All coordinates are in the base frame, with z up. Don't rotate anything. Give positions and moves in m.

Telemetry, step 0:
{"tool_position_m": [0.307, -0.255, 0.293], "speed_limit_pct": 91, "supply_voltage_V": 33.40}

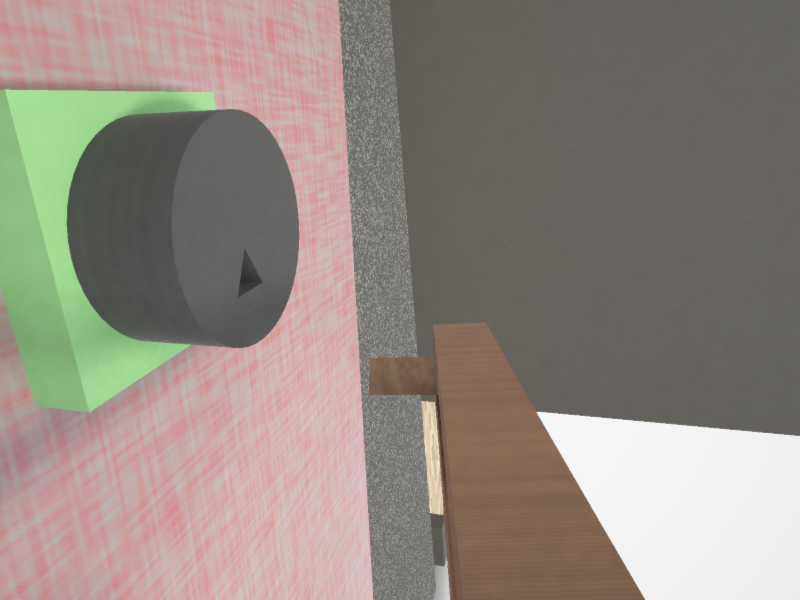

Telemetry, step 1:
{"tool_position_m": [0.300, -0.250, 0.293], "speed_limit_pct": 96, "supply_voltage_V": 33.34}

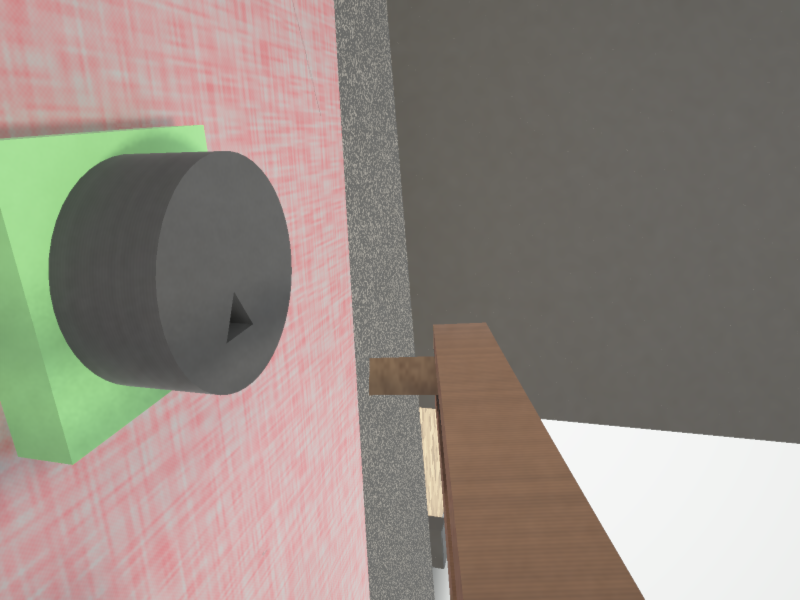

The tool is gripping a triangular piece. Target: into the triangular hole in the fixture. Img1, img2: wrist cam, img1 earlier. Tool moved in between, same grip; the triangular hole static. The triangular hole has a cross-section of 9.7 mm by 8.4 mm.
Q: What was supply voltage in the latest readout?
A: 33.34 V
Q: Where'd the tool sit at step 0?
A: [0.307, -0.255, 0.293]
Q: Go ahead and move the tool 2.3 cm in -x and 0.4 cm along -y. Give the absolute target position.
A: [0.277, -0.254, 0.293]
